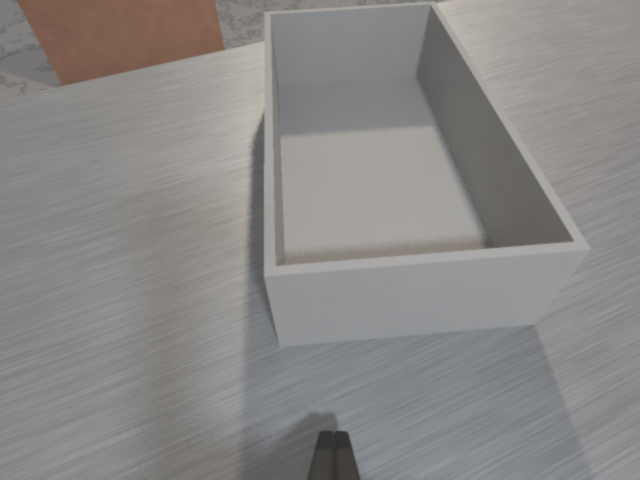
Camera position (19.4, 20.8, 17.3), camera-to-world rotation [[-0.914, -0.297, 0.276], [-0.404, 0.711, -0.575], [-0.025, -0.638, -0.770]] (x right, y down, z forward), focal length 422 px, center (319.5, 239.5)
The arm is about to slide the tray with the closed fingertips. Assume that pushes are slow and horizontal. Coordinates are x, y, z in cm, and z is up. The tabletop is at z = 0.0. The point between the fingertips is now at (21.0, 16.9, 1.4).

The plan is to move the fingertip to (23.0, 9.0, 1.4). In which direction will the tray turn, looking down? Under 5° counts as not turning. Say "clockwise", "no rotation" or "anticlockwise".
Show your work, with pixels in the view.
The push goes from (333, 435) to (359, 253).
In the view, it goes mostly up.
The center of mass is at (372, 149). Projected to the push's height, it's at (371, 157).
The push's line passes through the center of mass.
Pushing up, through the center of mass, slides it with almost no turn.
Answer: no rotation

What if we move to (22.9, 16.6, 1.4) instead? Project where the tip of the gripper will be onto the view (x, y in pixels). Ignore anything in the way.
(291, 404)

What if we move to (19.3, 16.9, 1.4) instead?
(380, 456)
